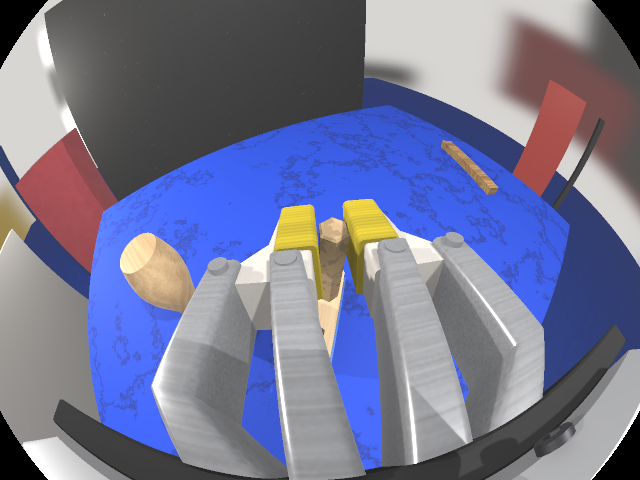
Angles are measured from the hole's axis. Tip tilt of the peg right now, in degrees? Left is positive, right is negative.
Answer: +2°

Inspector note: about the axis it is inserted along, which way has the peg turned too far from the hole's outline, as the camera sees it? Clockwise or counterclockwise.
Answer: counterclockwise

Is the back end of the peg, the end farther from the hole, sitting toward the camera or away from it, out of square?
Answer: Toward the camera

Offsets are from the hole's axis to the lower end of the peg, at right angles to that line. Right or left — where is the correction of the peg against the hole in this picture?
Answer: Left

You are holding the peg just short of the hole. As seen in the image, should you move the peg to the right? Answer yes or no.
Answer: No
